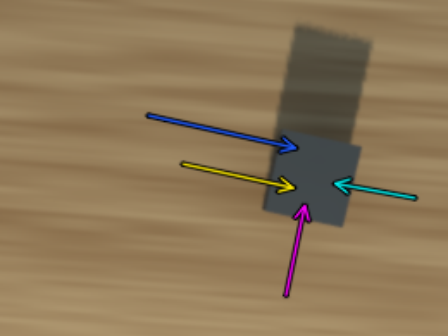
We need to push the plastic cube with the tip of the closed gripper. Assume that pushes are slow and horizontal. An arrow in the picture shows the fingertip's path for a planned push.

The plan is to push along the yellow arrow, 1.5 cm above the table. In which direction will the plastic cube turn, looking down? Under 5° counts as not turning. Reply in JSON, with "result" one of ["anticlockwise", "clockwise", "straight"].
{"result": "anticlockwise"}
